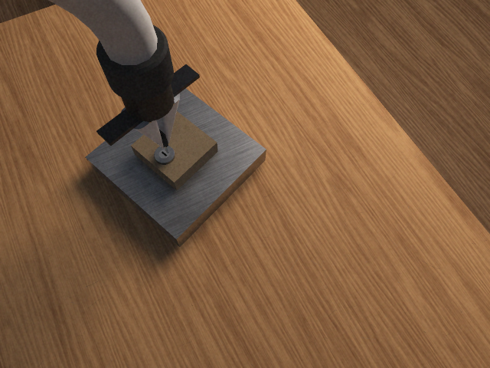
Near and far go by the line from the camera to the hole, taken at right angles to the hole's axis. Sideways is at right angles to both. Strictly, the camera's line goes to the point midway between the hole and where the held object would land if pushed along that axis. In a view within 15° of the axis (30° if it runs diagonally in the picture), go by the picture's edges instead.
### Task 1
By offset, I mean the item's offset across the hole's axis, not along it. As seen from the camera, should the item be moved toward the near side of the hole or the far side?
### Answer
far

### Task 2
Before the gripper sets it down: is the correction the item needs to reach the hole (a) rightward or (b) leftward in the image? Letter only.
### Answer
b

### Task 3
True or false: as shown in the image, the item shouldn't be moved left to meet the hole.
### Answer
False

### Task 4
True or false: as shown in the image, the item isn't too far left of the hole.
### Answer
True
